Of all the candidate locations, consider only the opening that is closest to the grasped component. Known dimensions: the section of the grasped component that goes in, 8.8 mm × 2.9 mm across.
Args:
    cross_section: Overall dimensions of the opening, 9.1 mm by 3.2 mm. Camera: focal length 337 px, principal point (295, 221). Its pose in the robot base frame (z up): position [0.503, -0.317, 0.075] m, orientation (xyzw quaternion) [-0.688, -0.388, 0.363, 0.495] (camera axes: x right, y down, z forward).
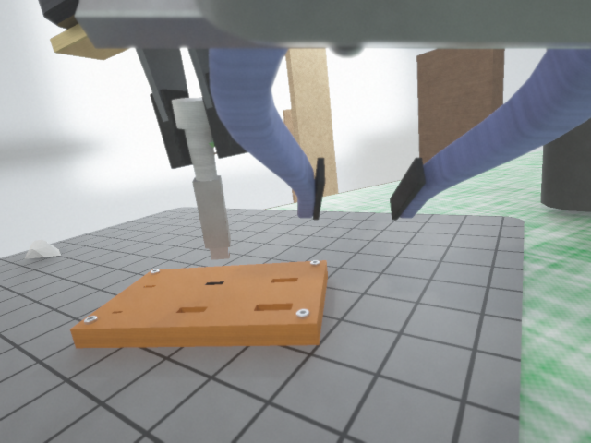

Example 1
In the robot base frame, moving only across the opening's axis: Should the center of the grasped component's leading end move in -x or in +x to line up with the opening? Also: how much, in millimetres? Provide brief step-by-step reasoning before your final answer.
Move right ≈ -5.1 mm, along [0.17, 0.99, 0.00]
Move away from the camera ≈ -1.1 mm, along [-0.99, 0.17, 0.00]
x: -5.1 × 0.17 + -1.1 × -0.99 = 0.2 mm
Final answer: +x, 0.2 mm

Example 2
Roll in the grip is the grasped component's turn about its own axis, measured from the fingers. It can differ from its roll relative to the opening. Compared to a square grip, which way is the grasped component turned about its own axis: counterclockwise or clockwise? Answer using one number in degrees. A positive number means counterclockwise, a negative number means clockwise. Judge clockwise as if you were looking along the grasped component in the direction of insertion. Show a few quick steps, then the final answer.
Across its tip, its midline runs from (212, 258) to (229, 257)
Square in the fingers, that would run from (213, 256) to (228, 259)
So it's rolled about 24° counterclockwise
Final answer: 24

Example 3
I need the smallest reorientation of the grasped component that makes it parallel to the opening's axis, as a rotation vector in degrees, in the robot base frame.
[-2, -15, 0]

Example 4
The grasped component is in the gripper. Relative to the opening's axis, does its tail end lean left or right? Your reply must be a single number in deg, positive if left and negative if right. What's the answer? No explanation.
0

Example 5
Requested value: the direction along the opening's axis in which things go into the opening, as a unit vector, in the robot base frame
[0.00, 0.00, -1.00]

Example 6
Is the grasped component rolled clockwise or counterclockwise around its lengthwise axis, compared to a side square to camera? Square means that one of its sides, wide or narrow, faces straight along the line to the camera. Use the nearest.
clockwise

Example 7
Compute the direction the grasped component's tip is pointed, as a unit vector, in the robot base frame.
[-0.25, 0.04, -0.97]

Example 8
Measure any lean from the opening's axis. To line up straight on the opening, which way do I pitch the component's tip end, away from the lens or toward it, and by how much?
Toward the lens, 15°

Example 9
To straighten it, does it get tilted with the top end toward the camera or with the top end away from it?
Top away

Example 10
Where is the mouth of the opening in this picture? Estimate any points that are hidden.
(214, 283)

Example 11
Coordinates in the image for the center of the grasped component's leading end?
(220, 257)

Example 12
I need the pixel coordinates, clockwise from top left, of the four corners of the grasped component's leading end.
(212, 256), (229, 255), (229, 258), (211, 260)

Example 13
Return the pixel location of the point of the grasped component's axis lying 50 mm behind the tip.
(203, 159)

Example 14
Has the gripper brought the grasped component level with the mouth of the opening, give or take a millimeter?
no

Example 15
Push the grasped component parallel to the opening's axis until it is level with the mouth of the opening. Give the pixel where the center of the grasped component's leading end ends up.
(224, 280)

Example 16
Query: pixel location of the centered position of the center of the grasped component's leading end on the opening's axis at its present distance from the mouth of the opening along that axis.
(210, 260)
